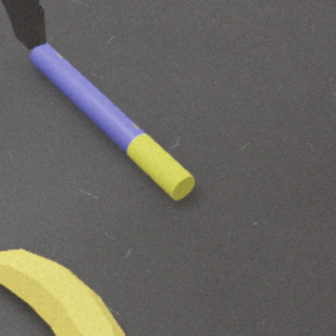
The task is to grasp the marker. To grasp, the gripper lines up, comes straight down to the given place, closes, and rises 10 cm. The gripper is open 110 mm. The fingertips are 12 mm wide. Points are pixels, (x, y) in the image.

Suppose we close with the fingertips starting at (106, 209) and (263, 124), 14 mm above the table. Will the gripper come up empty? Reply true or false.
true
